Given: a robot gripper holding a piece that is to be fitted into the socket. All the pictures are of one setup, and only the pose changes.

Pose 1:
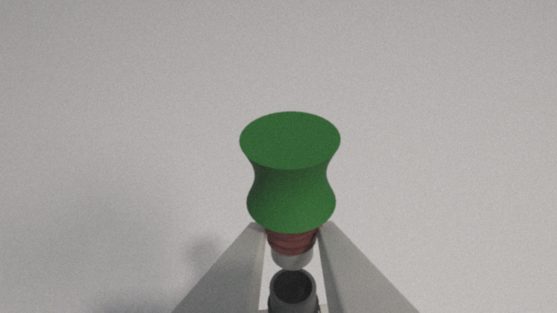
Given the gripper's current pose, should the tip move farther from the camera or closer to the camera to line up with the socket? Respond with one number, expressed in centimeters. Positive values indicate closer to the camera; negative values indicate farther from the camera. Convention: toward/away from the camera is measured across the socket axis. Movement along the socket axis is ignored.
0.0
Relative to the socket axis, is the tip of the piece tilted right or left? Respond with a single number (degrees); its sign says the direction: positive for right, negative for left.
0
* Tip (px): [292, 253]
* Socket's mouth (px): [292, 286]
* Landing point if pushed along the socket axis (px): [292, 286]
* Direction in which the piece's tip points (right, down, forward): [0.03, 0.79, 0.61]

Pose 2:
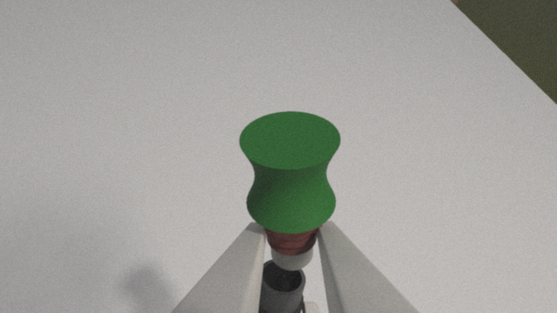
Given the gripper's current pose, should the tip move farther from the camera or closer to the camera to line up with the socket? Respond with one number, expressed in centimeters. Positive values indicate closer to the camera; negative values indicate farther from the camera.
-0.2
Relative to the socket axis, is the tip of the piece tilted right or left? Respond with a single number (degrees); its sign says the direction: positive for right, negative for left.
10
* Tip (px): [292, 253]
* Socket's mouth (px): [282, 276]
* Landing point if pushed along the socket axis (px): [285, 280]
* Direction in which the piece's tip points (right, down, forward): [0.03, 0.79, 0.61]

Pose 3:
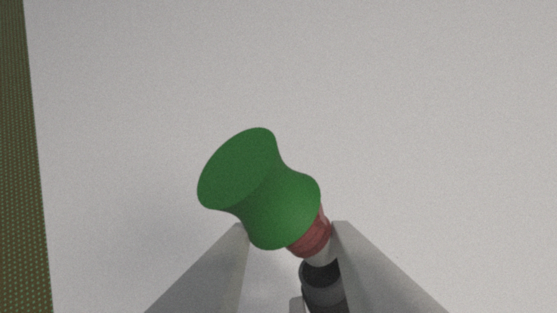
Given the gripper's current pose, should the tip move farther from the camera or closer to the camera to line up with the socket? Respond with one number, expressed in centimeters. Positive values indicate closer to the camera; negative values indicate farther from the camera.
-0.1
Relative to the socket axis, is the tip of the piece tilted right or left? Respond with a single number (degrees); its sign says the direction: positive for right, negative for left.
20
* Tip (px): [322, 247]
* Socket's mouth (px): [321, 270]
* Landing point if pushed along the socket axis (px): [329, 270]
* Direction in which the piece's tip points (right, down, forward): [0.55, 0.59, 0.59]
